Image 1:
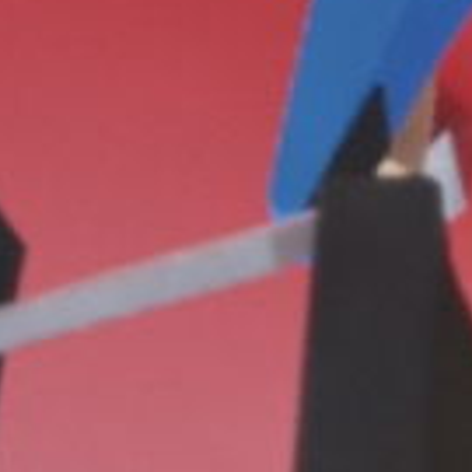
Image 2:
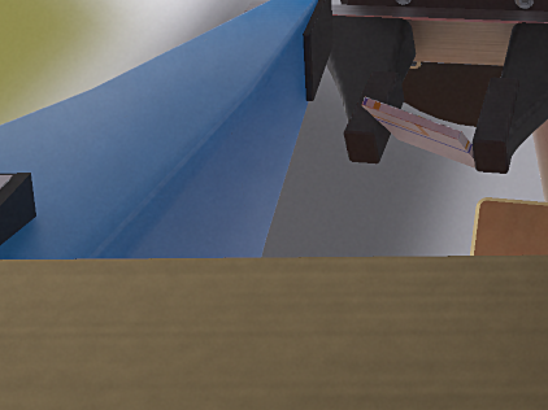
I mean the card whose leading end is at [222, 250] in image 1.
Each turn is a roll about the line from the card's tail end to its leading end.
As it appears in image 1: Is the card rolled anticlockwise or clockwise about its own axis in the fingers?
anticlockwise
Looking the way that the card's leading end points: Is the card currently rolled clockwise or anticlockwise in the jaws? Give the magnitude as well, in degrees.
15 degrees anticlockwise
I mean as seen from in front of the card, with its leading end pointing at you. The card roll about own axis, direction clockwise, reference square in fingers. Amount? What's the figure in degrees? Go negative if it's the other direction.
15
